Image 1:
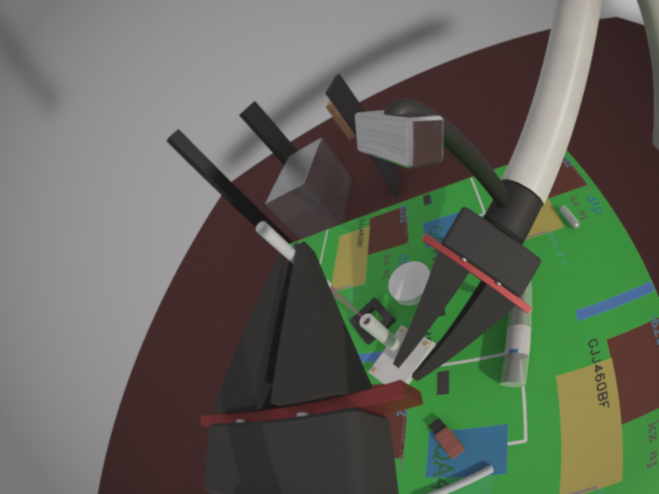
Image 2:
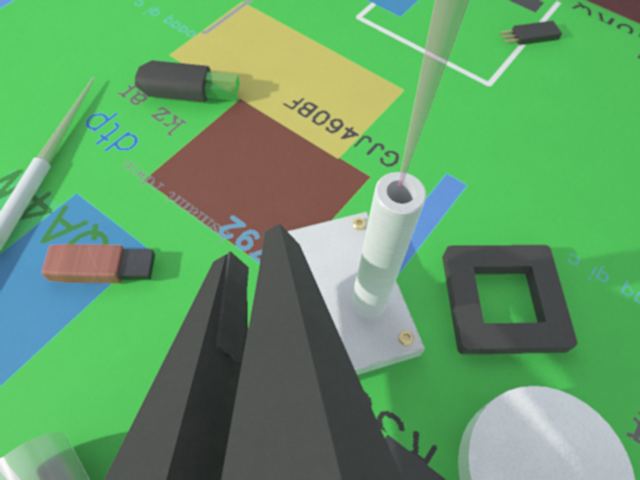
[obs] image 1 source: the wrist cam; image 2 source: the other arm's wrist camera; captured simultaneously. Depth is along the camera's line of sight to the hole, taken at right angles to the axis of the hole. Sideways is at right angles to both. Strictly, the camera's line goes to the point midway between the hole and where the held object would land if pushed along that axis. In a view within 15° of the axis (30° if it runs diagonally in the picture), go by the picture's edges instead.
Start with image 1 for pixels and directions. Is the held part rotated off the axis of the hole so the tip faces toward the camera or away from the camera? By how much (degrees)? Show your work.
If it were straight, the held part would be seen about 39° from end-on
It's seen about 39° from end-on
Its back end leans 39 - 39 = 0°
Answer: 0°

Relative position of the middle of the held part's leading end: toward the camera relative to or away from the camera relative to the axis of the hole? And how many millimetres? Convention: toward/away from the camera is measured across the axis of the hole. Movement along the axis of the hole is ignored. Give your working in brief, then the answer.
Image 1: tip at (364, 319), hole at (366, 320)
Image 2: tip at (400, 184), hole at (400, 191)
Let g be the gap along the axis, d the offset away from image 1's camera, and s the offset downward in image 1
s ≈ -0.2 mm
In image 1 it looks 1.5 mm out along the axis: 0.62 g + 0.78 d = 1.5
In image 2 it looks -0.7 mm across the axis (right is positive): 0.89 d - 0.46 s = -0.7
Solving: g = 3.5 mm, d = -0.9 mm
Answer: toward, 0.9 mm

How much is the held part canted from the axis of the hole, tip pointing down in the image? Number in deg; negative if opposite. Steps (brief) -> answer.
Tip at (364, 319)
50 mm back along its center line: (331, 290)
If it were straight, that would be at (331, 289)
The difference has a component of 0.3 px down in the image
At about 1.4 px/mm, that's 0.3 / 1.4 = 0.2 mm
Its back end leans asin(0.2 / 50) = 0° that way
Answer: 0
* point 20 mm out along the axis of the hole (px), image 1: (354, 310)
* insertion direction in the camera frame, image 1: [0.56, 0.60, 0.57]
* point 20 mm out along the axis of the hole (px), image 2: (415, 141)
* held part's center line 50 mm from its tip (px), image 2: (448, 12)
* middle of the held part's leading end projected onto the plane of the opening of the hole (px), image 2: (398, 192)
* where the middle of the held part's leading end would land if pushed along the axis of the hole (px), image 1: (366, 320)
